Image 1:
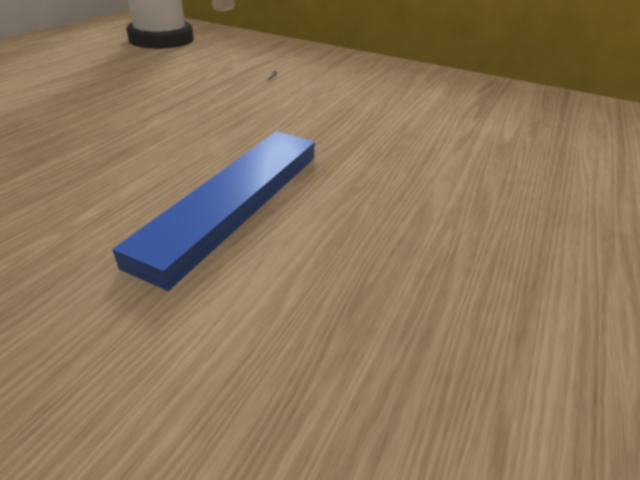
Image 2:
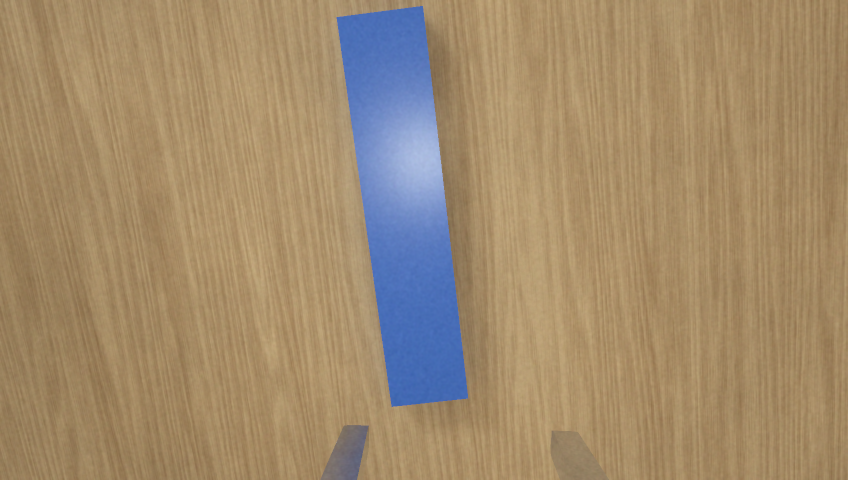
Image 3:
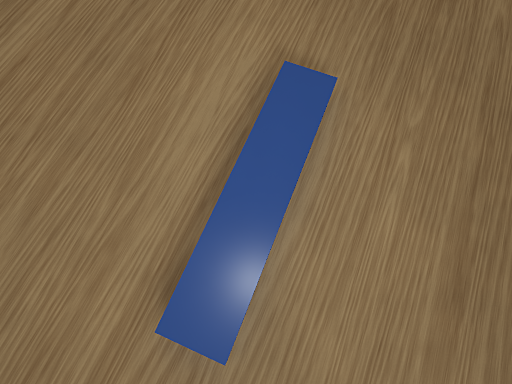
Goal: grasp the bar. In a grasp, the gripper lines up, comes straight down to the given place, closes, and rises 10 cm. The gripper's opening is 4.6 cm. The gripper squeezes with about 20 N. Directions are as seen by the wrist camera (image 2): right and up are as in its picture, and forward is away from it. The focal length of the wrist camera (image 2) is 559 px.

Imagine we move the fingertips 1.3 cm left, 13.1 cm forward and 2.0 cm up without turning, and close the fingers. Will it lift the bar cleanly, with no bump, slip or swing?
Yes

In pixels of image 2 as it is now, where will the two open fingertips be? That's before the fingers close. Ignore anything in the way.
(369, 300) and (463, 303)

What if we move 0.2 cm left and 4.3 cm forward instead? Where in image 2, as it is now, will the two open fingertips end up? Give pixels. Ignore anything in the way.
(377, 389) and (516, 393)

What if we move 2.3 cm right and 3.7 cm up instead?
(458, 289) and (640, 294)

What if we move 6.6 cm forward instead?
(386, 373) and (510, 377)

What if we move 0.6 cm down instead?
(369, 459) and (550, 464)

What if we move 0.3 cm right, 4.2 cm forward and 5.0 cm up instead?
(389, 239) and (530, 243)

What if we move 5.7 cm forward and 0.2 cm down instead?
(384, 384) and (514, 387)
